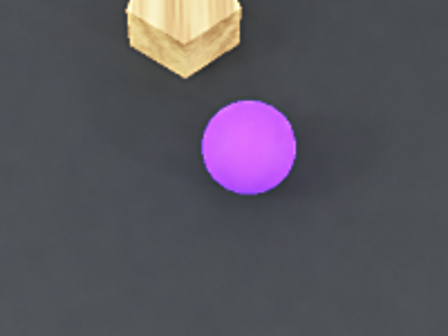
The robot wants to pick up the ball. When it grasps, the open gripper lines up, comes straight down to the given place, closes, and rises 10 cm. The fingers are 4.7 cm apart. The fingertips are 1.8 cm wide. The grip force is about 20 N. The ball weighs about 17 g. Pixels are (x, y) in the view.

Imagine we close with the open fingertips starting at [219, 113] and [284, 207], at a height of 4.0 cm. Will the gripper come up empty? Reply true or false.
true
